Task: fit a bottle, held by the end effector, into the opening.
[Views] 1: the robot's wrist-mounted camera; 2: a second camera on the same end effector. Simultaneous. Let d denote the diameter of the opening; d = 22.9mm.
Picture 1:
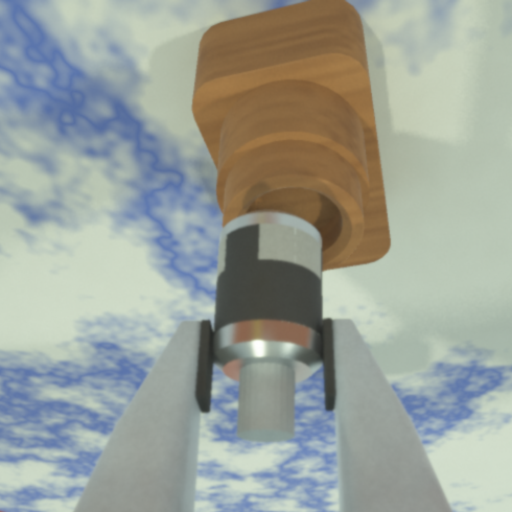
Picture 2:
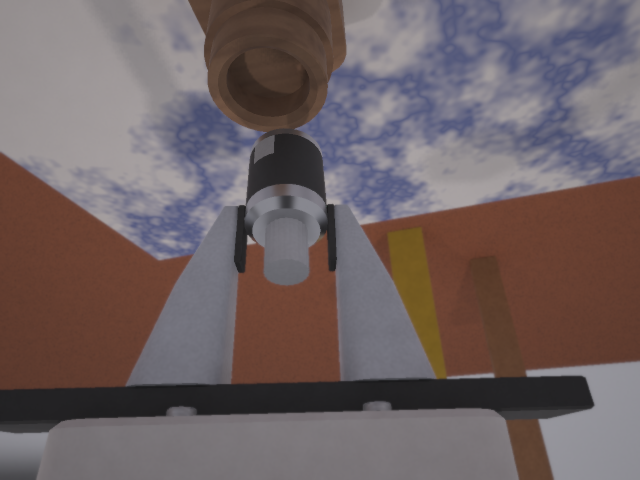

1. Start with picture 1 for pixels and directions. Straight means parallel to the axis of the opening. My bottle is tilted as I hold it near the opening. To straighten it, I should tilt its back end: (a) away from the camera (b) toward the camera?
b

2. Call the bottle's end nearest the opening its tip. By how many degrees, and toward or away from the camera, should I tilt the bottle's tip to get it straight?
10 degrees, away from the camera.

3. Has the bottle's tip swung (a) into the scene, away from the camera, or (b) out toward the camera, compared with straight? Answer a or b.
b

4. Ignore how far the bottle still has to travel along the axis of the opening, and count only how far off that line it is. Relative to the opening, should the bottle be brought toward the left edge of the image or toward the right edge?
It should be brought toward the right edge.

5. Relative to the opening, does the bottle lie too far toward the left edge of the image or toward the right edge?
It lies too far toward the left edge.

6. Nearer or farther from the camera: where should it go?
farther

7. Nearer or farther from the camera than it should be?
nearer

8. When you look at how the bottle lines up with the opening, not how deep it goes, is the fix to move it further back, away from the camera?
Yes
